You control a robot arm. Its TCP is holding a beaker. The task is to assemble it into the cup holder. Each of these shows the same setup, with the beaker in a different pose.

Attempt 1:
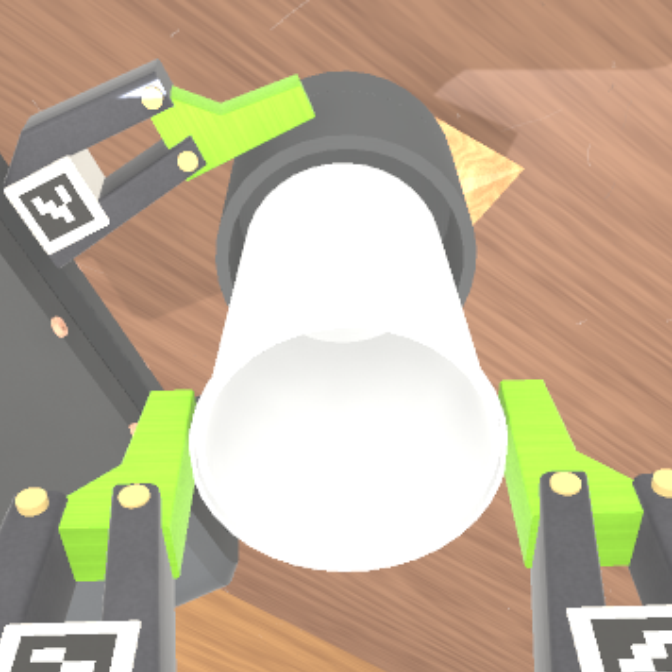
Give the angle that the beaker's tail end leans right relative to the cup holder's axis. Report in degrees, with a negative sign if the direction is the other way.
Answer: 0
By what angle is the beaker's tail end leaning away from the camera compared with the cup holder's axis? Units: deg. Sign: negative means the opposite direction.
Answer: 0
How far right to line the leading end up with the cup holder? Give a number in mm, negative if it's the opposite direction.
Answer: 1
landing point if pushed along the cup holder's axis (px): [342, 255]

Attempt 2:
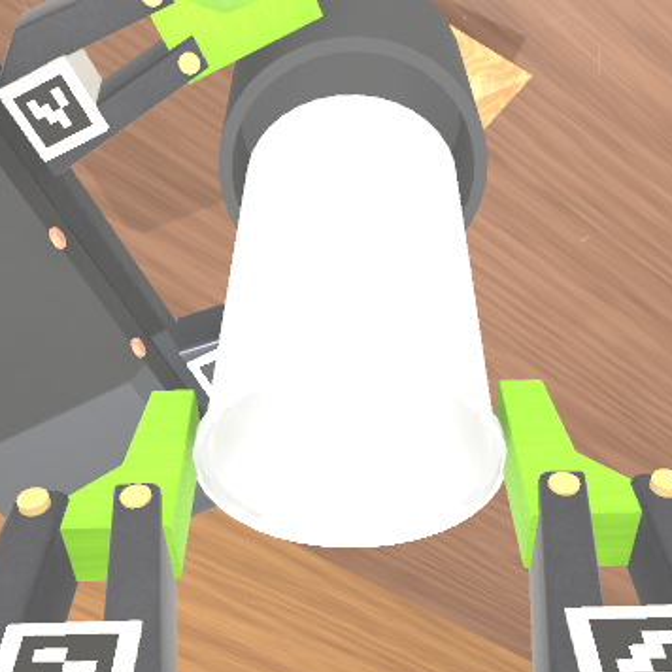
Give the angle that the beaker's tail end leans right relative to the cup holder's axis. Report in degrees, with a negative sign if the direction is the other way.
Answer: -2
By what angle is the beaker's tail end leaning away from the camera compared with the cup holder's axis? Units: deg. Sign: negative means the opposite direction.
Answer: 11
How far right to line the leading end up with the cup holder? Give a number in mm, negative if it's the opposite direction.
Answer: 1
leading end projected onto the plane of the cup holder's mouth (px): [350, 165]

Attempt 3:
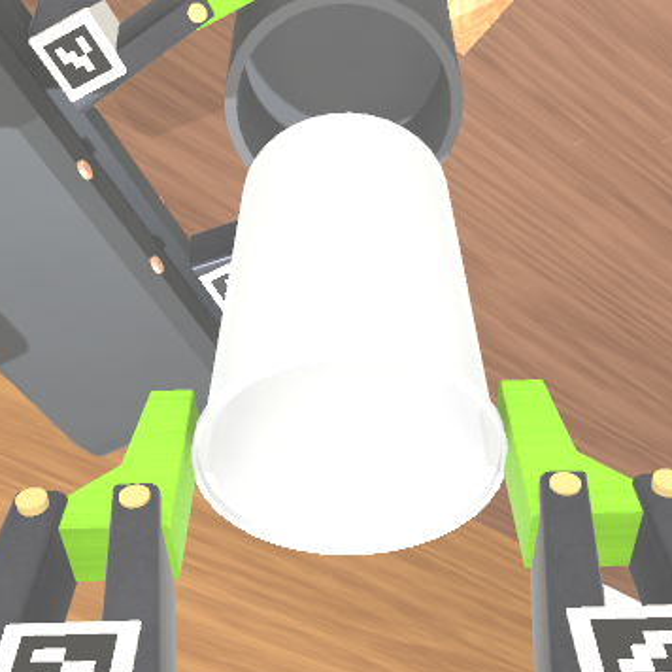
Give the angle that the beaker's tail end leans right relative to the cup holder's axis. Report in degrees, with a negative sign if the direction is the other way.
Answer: 0
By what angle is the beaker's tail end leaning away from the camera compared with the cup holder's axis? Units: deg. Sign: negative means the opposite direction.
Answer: 0
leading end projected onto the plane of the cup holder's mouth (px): [343, 98]

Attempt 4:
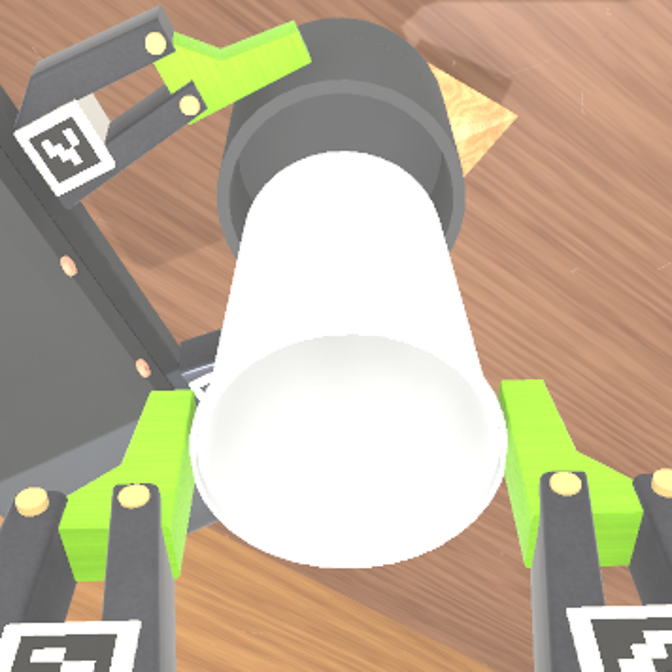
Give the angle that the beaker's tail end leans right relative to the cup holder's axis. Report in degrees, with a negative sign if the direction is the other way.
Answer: 0
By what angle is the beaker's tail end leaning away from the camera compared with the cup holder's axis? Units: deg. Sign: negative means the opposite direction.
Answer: 0
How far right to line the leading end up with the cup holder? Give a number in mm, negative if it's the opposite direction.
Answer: 0
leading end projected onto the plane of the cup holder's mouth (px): [341, 206]

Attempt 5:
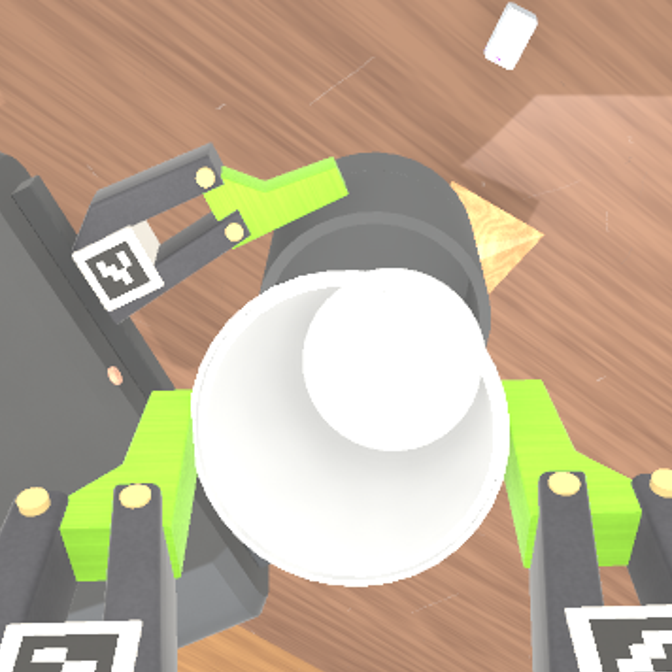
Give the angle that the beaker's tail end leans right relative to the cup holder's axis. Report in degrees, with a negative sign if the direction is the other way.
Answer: -7
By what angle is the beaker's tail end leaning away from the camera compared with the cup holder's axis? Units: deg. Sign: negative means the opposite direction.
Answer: -20
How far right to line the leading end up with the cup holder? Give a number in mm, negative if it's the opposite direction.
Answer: -4
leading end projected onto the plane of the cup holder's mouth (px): [389, 324]

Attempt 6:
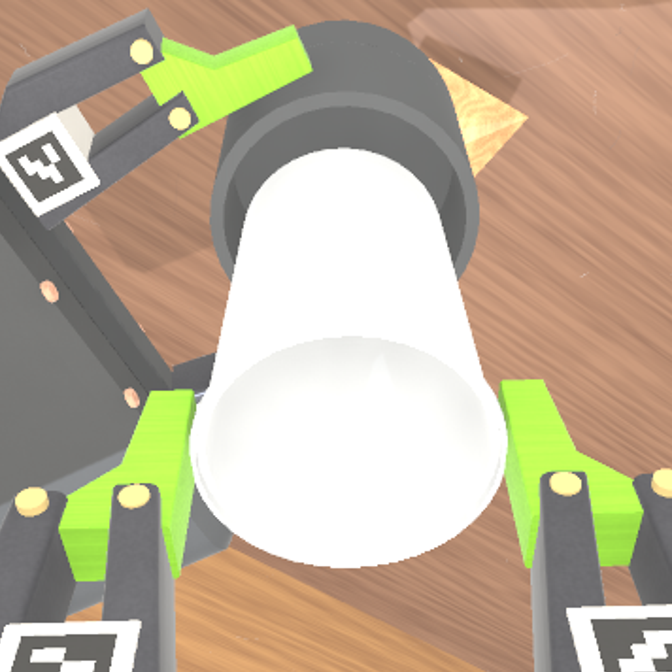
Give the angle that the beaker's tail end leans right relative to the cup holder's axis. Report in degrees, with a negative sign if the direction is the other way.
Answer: 0
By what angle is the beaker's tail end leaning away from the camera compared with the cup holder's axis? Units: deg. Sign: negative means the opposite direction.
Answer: 0
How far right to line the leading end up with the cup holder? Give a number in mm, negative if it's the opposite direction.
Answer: 1
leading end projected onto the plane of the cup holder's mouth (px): [342, 240]

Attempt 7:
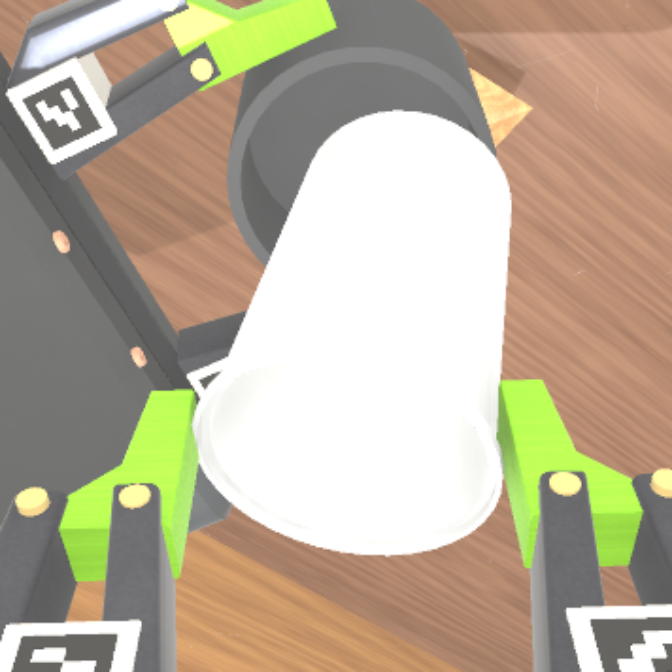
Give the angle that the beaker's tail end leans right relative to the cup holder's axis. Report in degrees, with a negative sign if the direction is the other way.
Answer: -13
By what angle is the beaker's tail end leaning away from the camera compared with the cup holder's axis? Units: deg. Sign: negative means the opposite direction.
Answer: 9
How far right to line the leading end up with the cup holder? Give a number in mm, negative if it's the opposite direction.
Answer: -9
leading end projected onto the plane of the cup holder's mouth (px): [404, 188]

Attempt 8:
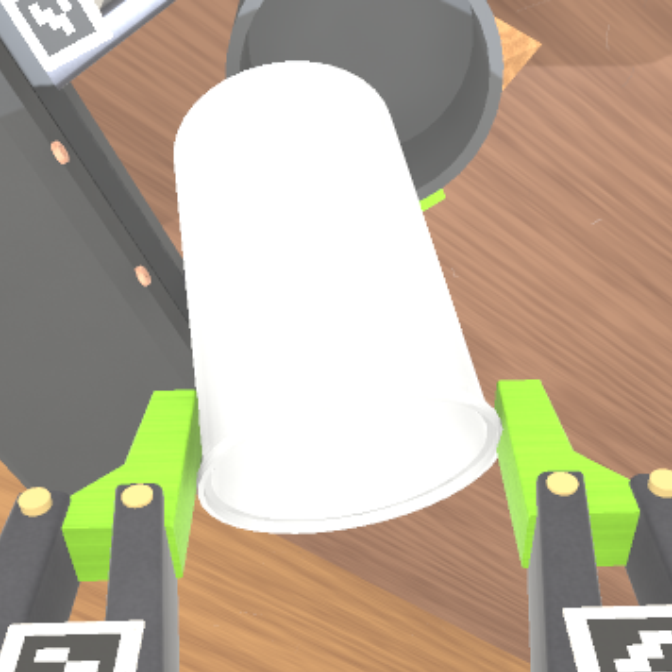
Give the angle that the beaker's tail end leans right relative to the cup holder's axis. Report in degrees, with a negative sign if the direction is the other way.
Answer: 10
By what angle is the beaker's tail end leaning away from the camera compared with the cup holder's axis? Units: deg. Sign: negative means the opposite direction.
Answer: 24
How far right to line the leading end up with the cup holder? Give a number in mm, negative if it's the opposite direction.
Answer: 17
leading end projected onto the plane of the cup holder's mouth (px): [288, 112]
